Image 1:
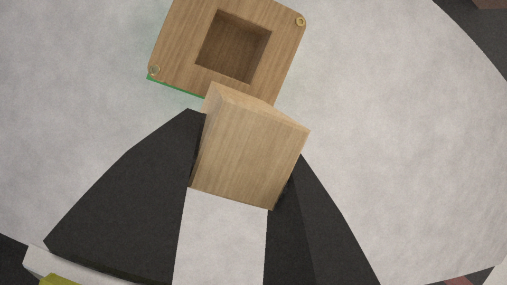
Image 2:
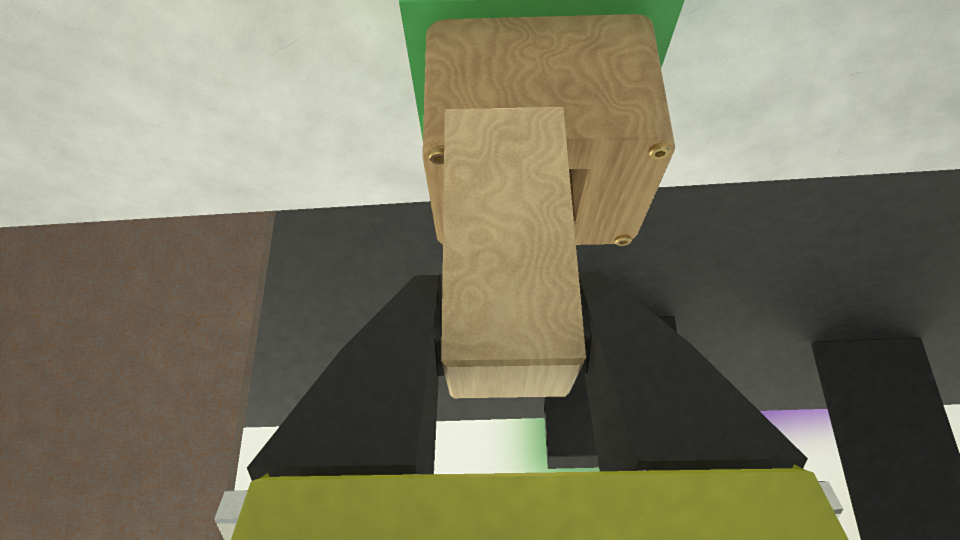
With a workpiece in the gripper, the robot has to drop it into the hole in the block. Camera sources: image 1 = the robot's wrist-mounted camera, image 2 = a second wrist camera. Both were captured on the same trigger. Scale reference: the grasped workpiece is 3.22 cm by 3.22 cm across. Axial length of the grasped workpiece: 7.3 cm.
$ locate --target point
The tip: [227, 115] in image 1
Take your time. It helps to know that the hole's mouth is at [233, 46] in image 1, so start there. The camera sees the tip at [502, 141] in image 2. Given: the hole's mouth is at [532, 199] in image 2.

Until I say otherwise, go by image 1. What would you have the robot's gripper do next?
Shift the workpiece 0.0048 m right and 0.0406 m up in the image. Then guide it straight in.
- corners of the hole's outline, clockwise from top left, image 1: [217, 8], [272, 31], [250, 85], [194, 63]
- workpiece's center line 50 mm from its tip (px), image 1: [239, 140]
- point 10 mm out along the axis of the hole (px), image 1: [236, 45]
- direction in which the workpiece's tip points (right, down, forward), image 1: [-0.20, -0.29, 0.94]
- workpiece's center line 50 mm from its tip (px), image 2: [508, 297]
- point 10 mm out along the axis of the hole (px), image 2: [533, 224]
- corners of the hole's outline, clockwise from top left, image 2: [481, 172], [588, 170], [575, 223], [483, 225]
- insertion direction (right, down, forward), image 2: [-0.01, -0.91, 0.42]
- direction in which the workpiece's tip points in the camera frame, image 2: [-0.01, -0.91, 0.42]
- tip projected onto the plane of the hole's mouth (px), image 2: [502, 131]
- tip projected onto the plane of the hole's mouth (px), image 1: [226, 114]
